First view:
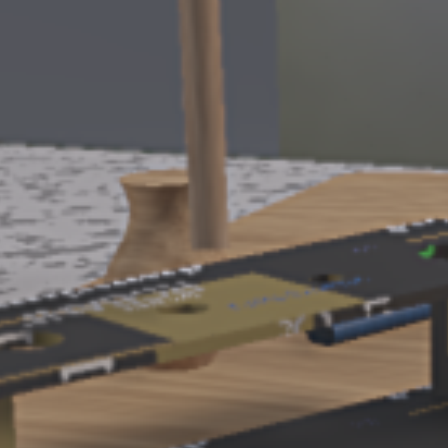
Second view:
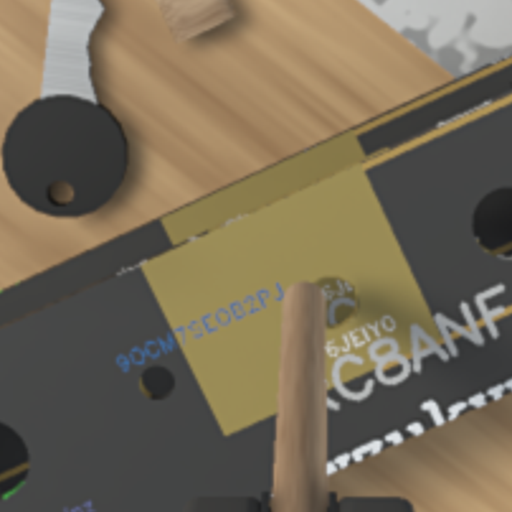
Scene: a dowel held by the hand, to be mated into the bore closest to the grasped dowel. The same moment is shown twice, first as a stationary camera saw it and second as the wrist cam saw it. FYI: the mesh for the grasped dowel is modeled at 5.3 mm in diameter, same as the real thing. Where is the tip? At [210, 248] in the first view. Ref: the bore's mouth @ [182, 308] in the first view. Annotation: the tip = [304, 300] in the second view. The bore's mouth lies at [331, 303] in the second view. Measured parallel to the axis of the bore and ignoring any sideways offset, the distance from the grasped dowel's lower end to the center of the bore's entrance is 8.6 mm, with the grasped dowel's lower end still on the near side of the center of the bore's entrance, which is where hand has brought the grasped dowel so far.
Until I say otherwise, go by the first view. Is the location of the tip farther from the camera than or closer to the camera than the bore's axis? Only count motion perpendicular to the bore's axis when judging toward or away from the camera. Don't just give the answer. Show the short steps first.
The first view: tip at [210, 248], bore at [182, 308]
The second view: tip at [304, 300], bore at [331, 303]
Let g be the gap along the axis, d the offset away from the first view's camera, and s the offset to the right in the first view
s ≈ 4.0 mm
In the first view it looks 7.9 mm out along the axis: 0.97 g + 0.23 d = 7.9
In the second view it looks -0.6 mm out along the axis: 0.27 g + 0.93 d - 0.26 s = -0.6
Solving: g = 8.6 mm, d = -2.0 mm
So: closer
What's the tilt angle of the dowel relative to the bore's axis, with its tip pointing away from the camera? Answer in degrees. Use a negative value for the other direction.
-8
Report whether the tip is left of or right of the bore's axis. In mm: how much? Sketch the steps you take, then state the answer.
Tip at [210, 248], bore at [182, 308]
Gap along the axis ≈ 8.6 mm
Pushed straight in, it lands at [212, 310]
Its miss has a component of 29.4 px right
Scale that way ≈ 7.28 px/mm
Offset = 29.4 / 7.28 = 4.0 mm
So: 4.0 mm right
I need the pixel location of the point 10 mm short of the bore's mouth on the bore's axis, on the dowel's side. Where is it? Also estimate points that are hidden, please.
[180, 237]
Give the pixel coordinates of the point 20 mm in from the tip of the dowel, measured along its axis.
[203, 100]
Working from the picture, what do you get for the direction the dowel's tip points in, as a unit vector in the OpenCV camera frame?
[0.07, 0.99, 0.13]
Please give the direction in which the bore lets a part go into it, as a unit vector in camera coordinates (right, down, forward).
[0.07, 0.96, 0.27]
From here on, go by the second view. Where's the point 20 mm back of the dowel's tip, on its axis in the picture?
[302, 373]
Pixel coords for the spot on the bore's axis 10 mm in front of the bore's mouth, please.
[333, 325]
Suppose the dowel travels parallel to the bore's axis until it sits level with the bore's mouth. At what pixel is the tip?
[304, 283]
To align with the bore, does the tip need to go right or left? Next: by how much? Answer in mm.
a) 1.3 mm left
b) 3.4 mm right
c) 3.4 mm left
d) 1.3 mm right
b
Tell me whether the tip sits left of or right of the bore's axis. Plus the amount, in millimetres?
3.4 mm left
